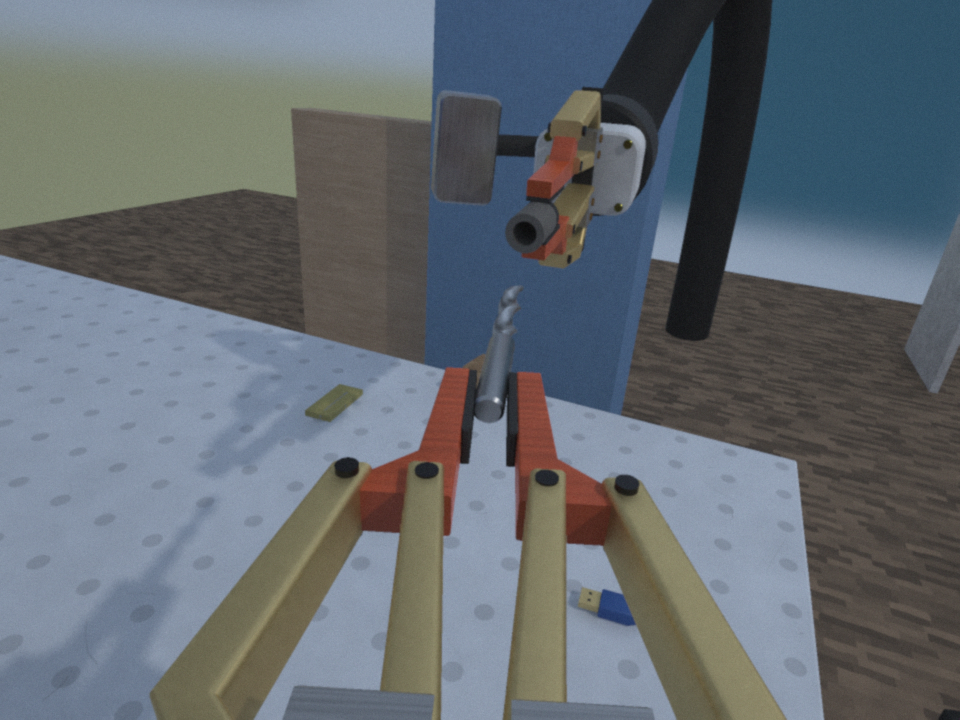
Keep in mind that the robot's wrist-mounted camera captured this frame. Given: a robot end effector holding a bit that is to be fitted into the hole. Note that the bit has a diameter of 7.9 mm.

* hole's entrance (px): (524, 233)
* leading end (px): (513, 290)
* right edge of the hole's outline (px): (536, 234)
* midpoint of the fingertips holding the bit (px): (492, 386)
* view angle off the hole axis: 21 degrees
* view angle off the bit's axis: 20 degrees
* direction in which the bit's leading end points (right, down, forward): [0.10, -0.44, 0.89]
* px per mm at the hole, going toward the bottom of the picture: 2.7
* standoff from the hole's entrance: 11.1 mm
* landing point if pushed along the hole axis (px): (521, 281)
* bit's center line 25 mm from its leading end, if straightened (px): (493, 316)

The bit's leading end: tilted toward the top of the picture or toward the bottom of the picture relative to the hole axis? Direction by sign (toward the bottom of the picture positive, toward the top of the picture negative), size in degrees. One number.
1

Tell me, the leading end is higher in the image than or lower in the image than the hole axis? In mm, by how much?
lower, 18.5 mm

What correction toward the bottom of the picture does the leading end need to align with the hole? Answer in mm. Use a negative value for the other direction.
-18.5

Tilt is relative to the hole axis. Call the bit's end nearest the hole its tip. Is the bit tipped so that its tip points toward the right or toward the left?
Its tip points toward the left.
